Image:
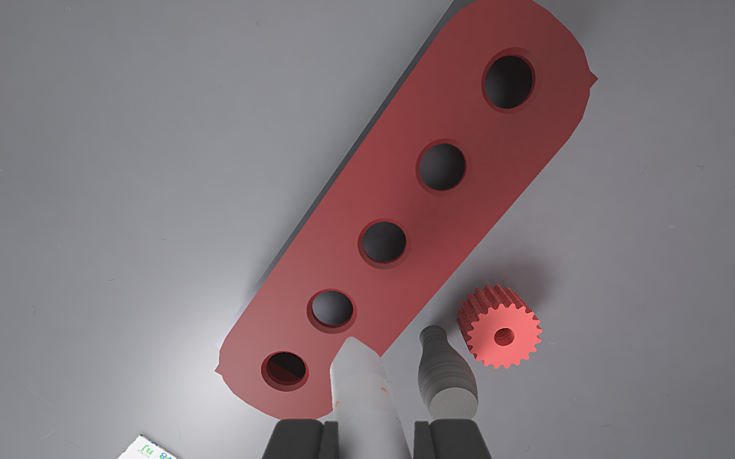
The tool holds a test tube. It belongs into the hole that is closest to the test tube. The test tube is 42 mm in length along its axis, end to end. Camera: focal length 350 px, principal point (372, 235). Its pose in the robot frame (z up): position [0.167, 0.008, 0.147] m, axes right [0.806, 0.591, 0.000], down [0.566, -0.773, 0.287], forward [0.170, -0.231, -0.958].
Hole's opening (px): (331, 311)
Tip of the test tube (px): (350, 341)
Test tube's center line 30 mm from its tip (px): (368, 432)
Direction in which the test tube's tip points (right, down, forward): [-0.17, -0.29, 0.94]
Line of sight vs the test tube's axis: 35°

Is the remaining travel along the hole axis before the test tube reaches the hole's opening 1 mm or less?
No
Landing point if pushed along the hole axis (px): (354, 310)

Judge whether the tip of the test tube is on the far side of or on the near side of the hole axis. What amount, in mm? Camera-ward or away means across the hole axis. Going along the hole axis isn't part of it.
Near side, 1.7 mm

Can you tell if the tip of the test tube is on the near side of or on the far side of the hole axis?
Near side

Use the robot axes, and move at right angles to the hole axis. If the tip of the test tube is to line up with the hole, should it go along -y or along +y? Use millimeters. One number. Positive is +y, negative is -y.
-4.6

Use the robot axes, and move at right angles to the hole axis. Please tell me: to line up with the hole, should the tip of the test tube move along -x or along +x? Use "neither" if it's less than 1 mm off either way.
-x

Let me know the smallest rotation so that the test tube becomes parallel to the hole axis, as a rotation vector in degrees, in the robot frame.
[5, -8, 0]

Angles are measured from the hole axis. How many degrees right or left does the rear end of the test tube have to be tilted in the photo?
10° left.

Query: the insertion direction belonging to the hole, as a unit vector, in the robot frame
[0.00, 0.00, -1.00]

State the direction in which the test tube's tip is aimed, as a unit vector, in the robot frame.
[-0.15, -0.09, -0.99]
